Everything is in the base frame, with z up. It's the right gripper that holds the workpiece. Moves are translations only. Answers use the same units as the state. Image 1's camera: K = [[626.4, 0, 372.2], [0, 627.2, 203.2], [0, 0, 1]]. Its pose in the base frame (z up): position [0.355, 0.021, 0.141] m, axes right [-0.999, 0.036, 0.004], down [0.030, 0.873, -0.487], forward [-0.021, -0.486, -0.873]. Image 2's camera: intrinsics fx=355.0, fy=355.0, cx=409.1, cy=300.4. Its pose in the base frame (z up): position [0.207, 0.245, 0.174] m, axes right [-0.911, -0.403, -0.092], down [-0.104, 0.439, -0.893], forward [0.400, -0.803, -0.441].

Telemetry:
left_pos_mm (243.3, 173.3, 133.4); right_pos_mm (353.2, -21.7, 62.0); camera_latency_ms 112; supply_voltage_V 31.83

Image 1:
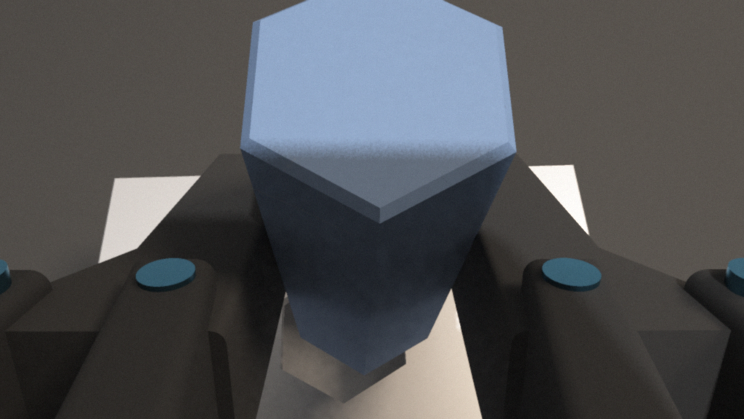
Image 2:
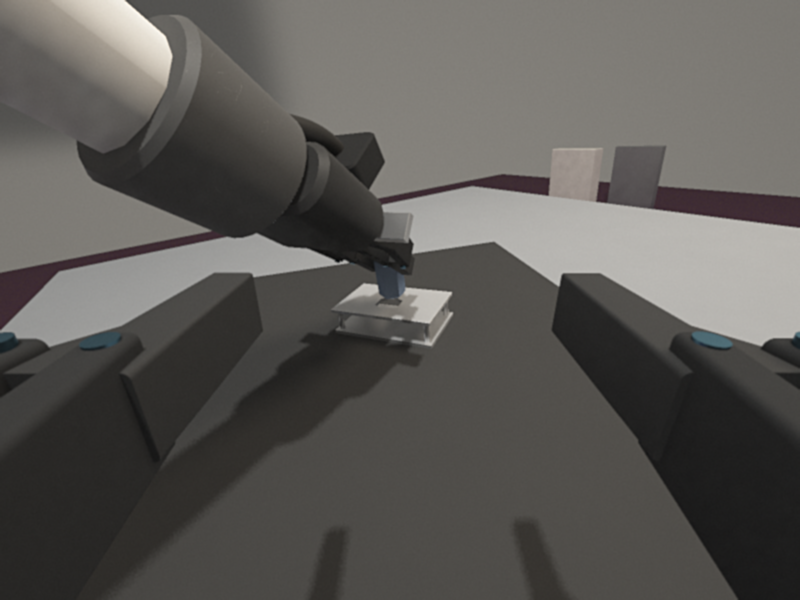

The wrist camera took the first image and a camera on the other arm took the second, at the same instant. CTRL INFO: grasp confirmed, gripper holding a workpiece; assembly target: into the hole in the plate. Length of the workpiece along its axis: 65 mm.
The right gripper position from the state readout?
(353.2, -21.7, 62.0)

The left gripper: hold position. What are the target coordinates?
(243.3, 173.3, 133.4)
